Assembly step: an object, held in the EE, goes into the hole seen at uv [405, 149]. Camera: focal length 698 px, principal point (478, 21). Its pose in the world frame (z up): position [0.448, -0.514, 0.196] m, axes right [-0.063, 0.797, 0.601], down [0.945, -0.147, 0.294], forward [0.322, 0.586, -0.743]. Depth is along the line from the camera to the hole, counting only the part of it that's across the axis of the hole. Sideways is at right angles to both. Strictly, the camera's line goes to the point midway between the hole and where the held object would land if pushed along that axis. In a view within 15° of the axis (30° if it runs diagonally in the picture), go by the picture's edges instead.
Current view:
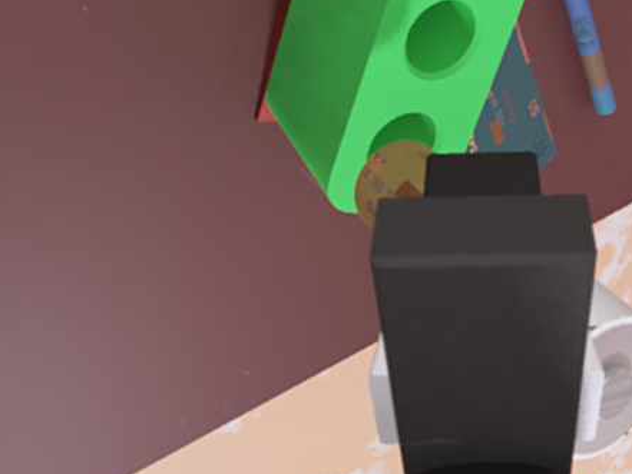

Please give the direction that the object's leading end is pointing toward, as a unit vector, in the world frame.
[0.12, 0.12, -0.99]
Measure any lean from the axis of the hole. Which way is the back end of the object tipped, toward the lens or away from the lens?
Toward the lens
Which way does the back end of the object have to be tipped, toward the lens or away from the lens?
Away from the lens
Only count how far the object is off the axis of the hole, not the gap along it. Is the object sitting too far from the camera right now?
No
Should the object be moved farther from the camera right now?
Yes
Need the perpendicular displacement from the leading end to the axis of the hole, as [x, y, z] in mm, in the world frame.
[15.4, 19.3, -1.6]
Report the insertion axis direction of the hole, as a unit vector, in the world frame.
[-0.14, 0.03, -0.99]
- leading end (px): (398, 184)
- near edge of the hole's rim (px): (388, 127)
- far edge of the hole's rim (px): (421, 169)
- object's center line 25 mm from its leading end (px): (452, 237)
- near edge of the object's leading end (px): (371, 154)
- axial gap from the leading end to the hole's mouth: 28.5 mm
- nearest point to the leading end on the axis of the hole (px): (461, 214)
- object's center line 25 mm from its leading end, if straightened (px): (459, 261)
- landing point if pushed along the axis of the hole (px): (343, 116)
